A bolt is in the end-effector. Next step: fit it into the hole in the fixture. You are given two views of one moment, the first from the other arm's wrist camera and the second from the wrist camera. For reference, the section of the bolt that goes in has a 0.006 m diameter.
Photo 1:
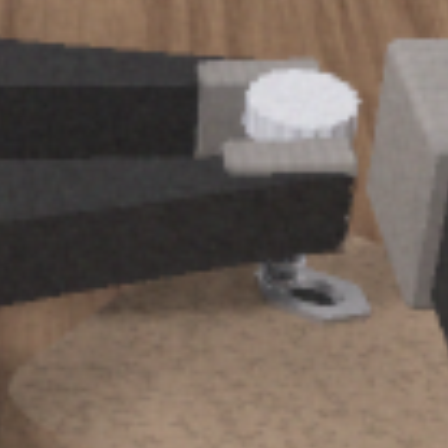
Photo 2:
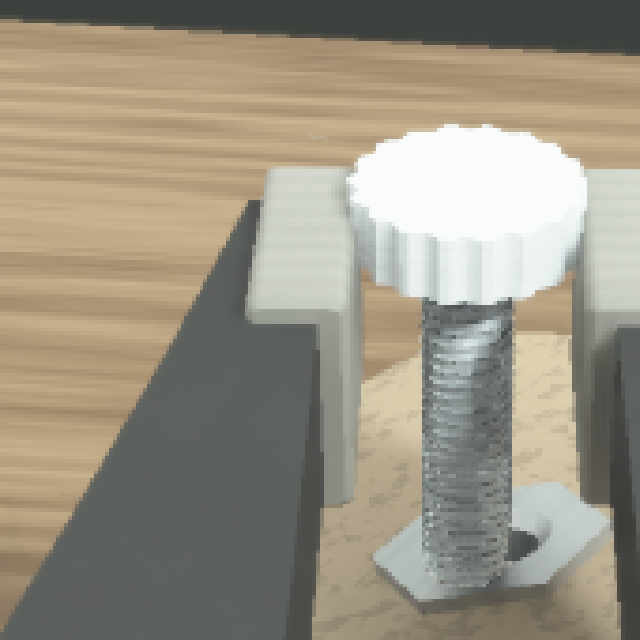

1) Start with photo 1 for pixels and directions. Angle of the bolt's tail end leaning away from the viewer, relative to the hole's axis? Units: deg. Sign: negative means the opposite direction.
-15
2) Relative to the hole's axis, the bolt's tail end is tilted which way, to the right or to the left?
left
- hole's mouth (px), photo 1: (313, 291)
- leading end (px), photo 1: (281, 277)
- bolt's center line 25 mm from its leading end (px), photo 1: (299, 123)
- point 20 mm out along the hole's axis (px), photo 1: (346, 156)
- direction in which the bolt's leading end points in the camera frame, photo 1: [0.00, 0.82, 0.57]
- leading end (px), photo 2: (466, 561)
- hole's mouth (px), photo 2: (490, 538)
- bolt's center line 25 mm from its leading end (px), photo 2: (467, 237)
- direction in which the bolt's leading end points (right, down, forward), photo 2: [-0.01, 0.84, 0.54]
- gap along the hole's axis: 0.9 mm
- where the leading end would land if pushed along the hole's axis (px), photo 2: (469, 573)
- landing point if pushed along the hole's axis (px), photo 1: (279, 283)
